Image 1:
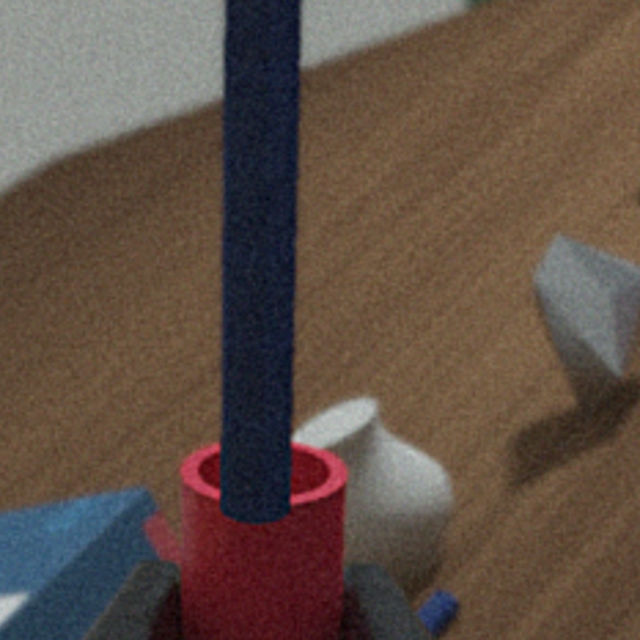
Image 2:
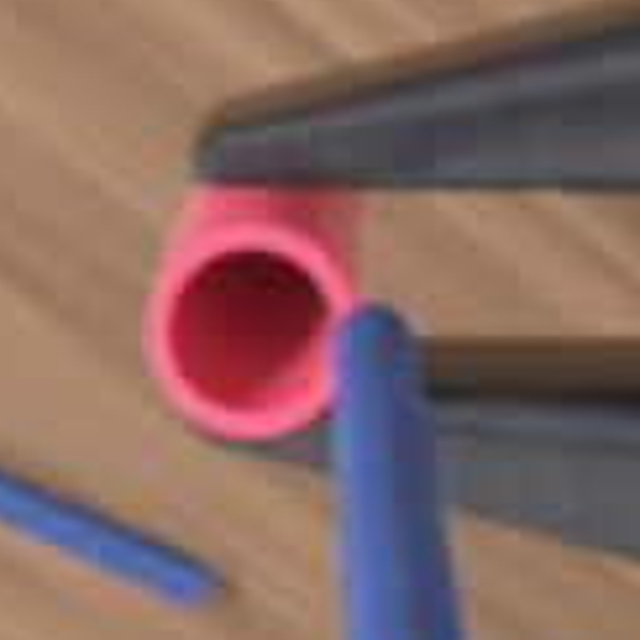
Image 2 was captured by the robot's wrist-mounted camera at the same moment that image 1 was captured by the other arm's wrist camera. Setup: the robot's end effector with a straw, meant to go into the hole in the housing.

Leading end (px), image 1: (255, 507)
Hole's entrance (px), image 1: (264, 470)
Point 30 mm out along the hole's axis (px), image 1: (272, 82)
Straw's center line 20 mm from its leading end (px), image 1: (259, 245)
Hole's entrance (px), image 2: (250, 330)
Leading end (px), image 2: (371, 342)
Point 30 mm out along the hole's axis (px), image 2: (215, 497)
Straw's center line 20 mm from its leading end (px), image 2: (382, 449)
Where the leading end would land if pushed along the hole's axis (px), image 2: (371, 341)
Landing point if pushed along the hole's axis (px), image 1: (255, 510)
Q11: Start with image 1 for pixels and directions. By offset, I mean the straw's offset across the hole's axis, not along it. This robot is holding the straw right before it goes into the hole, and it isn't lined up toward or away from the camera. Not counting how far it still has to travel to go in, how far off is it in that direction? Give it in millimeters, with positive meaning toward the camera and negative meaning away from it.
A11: +7.4 mm
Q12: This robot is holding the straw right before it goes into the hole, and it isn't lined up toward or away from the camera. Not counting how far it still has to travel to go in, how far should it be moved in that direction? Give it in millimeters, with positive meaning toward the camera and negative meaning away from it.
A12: -7.4 mm
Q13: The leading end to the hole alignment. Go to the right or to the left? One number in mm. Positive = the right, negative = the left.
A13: +0.6
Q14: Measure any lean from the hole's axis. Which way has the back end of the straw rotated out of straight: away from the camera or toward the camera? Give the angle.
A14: Toward the camera, 2.1°
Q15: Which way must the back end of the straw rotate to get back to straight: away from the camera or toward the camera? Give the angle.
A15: Away from the camera, 2.1°
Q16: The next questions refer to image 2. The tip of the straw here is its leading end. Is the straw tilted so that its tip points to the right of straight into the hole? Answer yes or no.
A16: no
